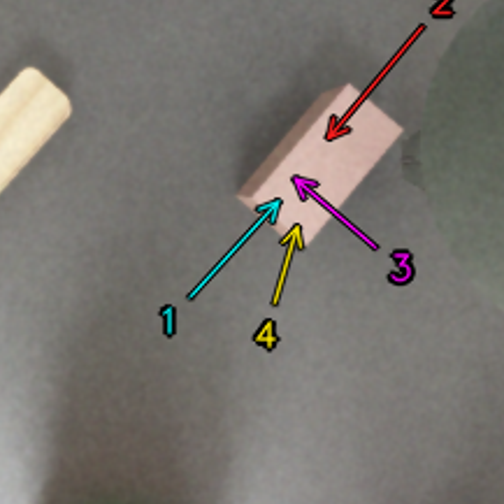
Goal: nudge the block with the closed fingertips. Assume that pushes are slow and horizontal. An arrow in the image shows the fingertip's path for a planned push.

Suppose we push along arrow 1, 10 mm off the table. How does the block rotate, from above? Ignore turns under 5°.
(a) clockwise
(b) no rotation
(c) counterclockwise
b
